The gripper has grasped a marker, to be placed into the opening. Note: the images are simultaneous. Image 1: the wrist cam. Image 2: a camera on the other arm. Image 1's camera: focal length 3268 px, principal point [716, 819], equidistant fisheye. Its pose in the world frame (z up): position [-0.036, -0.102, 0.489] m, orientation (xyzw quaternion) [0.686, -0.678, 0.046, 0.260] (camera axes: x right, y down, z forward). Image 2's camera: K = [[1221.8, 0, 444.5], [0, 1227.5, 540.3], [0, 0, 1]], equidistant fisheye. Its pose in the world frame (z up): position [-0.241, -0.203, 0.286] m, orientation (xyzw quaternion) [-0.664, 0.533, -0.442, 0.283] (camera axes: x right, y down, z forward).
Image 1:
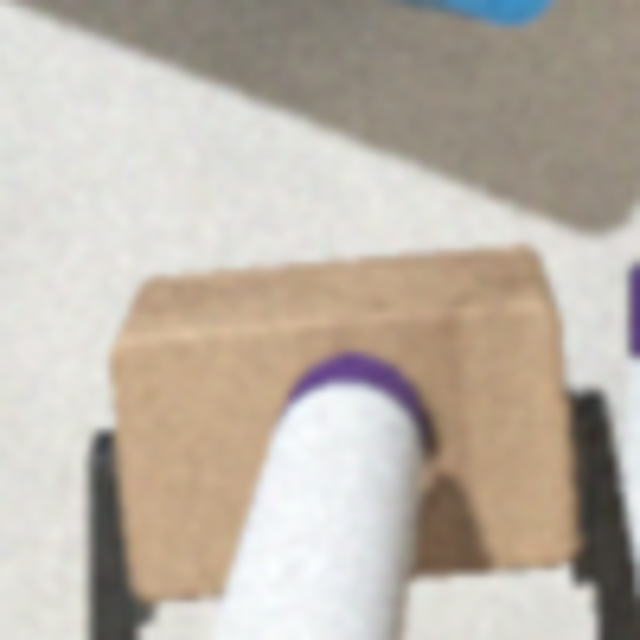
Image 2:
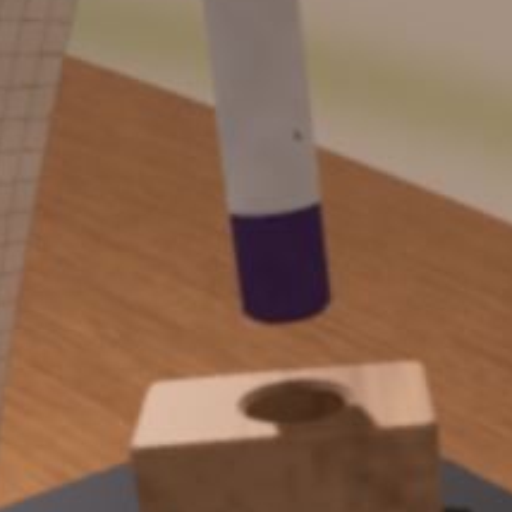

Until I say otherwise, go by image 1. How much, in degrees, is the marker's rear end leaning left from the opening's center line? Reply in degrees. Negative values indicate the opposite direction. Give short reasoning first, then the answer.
Leading end at [354, 421]
50 mm back along its center line: [323, 571]
If it were straight, that would be at [351, 568]
The difference has a component of 27.5 px left
At about 14.53 px/mm, that's 27.5 / 14.53 = 1.9 mm
Its rear end leans asin(1.9 / 50) = 2° that way, so its leading end points right
=> 2
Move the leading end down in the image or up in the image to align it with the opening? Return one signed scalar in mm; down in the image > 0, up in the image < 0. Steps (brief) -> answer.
Leading end at [354, 421], opening at [362, 454]
Gap along the axis ≈ 10.7 mm
Pushed straight in, it lands at [355, 396]
Its miss has a component of 58.2 px up in the image
Scale that way ≈ 11.26 px/mm
Offset = 58.2 / 11.26 = 5.2 mm
=> 5.2
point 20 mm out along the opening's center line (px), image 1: [361, 506]
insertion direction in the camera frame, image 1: [-0.10, -0.32, 0.94]
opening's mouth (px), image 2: [295, 400]
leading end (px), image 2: [287, 311]
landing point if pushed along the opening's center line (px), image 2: [294, 386]
